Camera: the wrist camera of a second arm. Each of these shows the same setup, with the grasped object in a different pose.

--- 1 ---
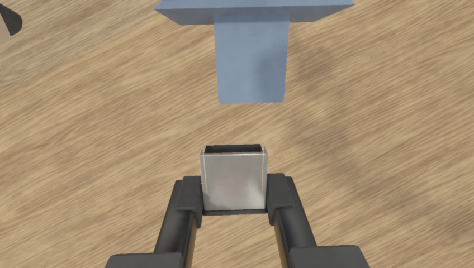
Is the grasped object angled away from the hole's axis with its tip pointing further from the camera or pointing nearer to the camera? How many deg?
further, 1°

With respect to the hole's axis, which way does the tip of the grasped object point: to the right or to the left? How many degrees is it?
0°

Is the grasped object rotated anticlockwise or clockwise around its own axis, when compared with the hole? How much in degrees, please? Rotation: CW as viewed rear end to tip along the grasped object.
0°

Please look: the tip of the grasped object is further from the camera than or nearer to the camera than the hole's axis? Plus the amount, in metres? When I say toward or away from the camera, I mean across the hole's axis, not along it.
nearer, 0.003 m

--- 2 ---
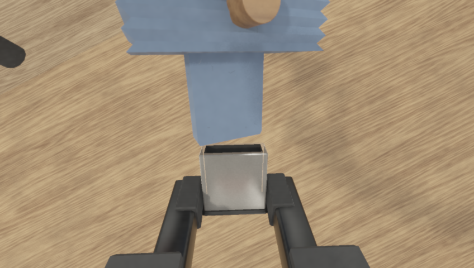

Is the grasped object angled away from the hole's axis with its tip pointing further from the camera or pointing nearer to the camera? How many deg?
0°

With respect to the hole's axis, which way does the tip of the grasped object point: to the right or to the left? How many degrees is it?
0°

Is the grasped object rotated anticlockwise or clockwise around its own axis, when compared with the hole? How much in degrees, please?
anticlockwise, 24°

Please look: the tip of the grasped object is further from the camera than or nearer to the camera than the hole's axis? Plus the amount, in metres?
nearer, 0.011 m
